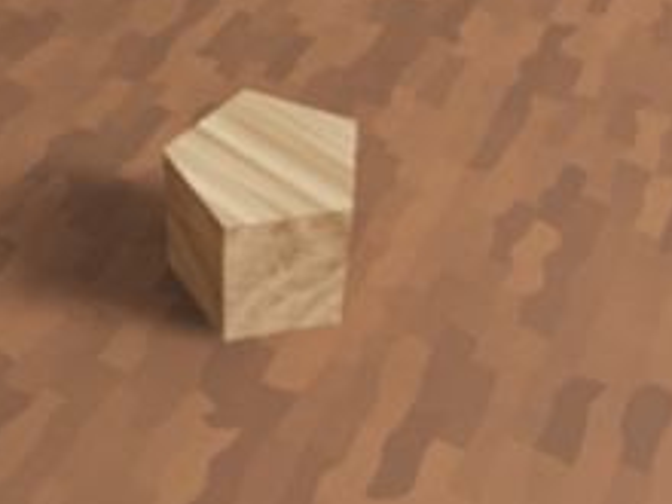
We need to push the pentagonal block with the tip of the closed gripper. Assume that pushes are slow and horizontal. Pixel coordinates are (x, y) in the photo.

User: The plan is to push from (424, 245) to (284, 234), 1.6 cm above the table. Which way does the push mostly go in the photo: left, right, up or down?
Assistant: left

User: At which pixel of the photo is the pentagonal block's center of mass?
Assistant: (266, 216)

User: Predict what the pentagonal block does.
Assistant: It slides along with almost no turn.
